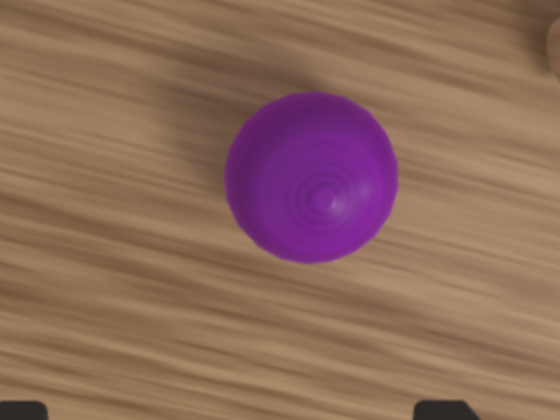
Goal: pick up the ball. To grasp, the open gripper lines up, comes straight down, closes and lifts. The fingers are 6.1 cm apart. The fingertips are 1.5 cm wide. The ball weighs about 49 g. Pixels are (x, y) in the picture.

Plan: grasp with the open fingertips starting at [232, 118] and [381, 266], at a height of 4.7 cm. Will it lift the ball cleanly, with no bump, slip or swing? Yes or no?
No
